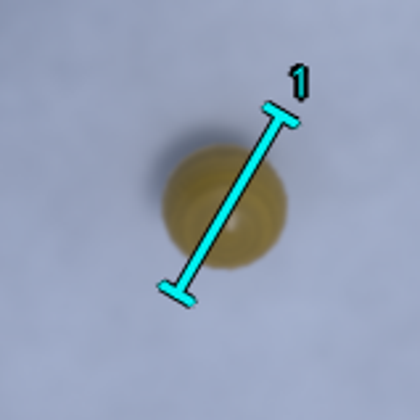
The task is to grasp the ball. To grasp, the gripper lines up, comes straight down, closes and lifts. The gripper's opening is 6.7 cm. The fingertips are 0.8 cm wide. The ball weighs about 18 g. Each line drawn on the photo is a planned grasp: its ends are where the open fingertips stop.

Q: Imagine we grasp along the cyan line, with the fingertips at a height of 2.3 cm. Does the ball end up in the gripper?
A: Yes
